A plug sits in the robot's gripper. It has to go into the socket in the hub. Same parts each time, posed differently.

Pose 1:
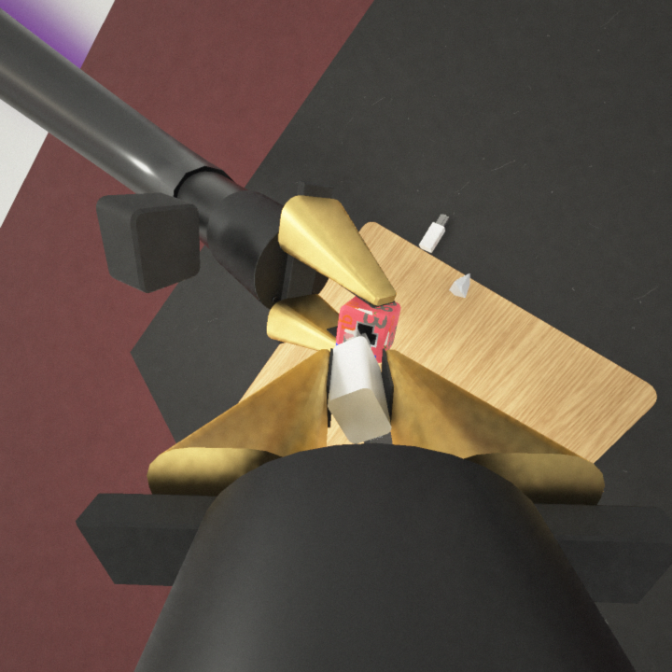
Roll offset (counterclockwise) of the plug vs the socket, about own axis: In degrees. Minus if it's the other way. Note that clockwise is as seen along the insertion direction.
32.6
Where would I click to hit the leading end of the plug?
(355, 342)
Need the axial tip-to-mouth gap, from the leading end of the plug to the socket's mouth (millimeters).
4.3 mm

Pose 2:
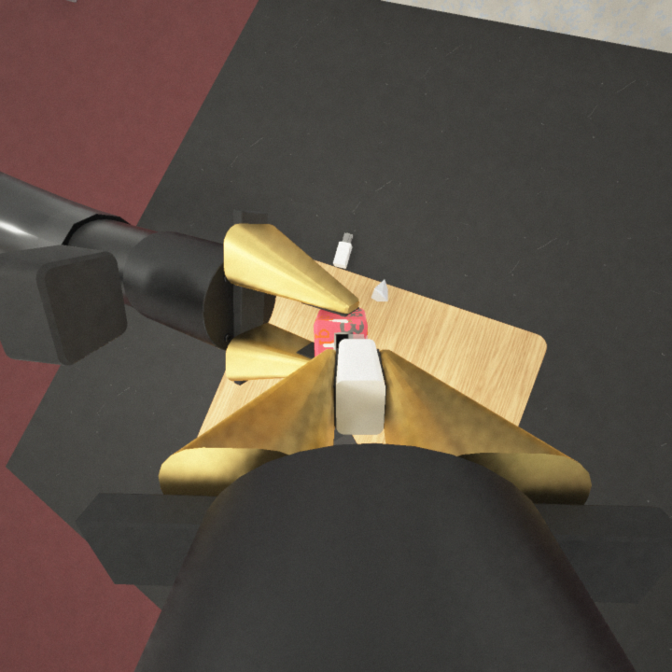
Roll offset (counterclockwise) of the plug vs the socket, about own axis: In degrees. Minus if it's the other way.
-0.8
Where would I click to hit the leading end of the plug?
(356, 346)
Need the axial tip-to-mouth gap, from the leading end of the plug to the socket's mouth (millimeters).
1.1 mm

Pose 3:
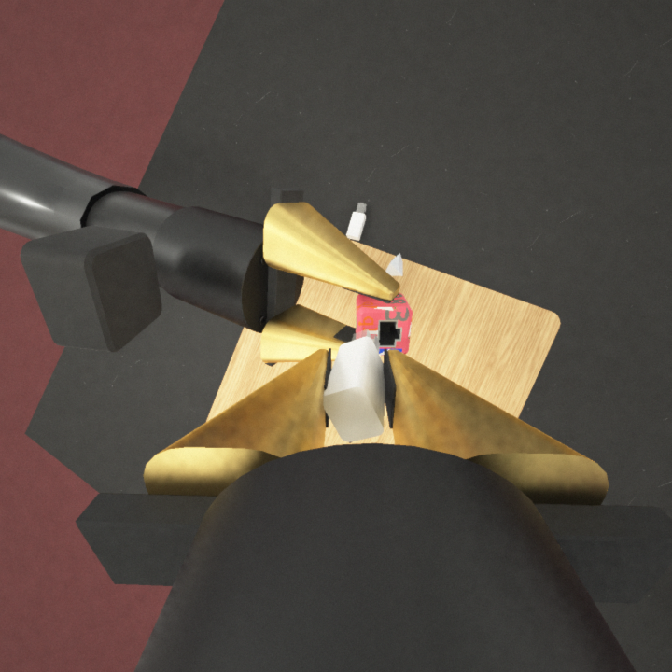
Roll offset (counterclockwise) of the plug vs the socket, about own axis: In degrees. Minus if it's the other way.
24.6
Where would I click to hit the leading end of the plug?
(365, 342)
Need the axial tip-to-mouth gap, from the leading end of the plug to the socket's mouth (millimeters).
4.2 mm
